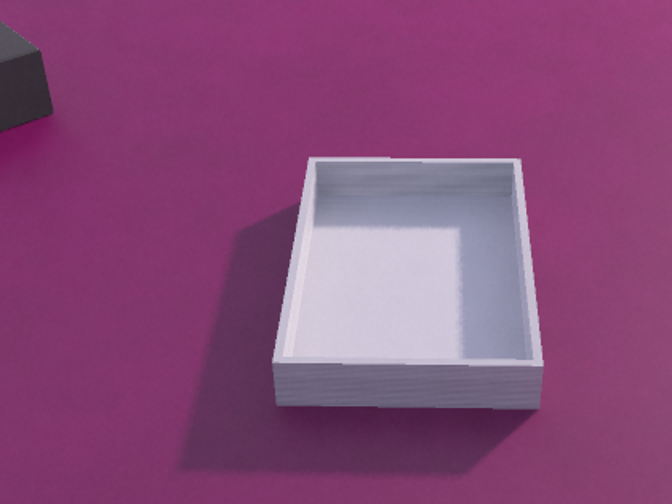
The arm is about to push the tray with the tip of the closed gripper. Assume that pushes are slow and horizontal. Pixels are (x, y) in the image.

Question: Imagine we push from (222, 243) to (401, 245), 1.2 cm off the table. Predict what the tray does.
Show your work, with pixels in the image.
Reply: In the image, it goes mostly right.
The center of mass is at (411, 277). Projected to the push's height, it's at (411, 269).
The push's line passes above the center of mass.
Pushing right, above the center of mass, turns it clockwise.
Answer: It slides, and turns clockwise by about 25° (seen from above).
